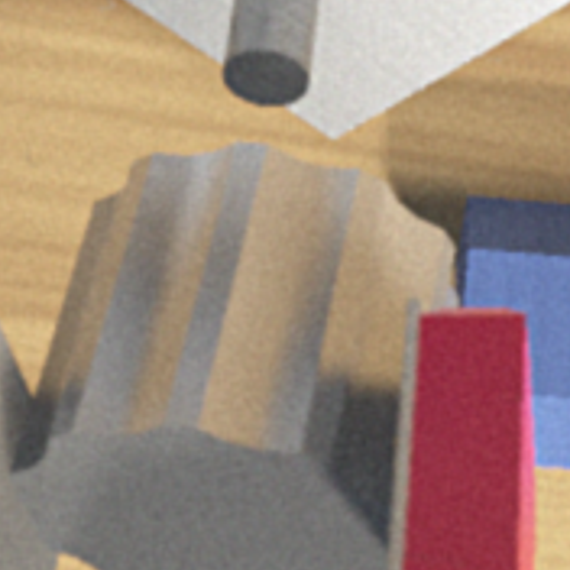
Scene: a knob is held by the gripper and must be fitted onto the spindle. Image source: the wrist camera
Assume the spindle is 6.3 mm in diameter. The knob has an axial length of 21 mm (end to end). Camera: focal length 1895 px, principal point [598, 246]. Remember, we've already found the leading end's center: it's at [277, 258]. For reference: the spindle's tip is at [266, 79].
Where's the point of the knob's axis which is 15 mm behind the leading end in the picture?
[233, 445]

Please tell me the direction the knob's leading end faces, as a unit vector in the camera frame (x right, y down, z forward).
[0.09, -0.81, 0.58]

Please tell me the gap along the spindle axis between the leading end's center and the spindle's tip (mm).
13

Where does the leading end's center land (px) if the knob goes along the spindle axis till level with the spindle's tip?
[295, 117]

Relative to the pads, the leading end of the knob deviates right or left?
Right

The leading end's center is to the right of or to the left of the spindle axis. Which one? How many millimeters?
2 mm right

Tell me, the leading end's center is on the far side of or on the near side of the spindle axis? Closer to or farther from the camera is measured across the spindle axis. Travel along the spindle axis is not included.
Far side

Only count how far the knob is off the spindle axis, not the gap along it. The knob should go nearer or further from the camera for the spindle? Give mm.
Nearer, 4 mm.

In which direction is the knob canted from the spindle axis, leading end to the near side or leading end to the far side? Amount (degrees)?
2 degrees to the near side

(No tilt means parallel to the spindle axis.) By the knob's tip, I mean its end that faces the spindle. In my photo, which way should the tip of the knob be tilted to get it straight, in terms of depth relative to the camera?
Away from the camera

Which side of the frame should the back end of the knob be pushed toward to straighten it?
Right

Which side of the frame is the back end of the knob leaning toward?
Left

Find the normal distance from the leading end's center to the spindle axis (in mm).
5
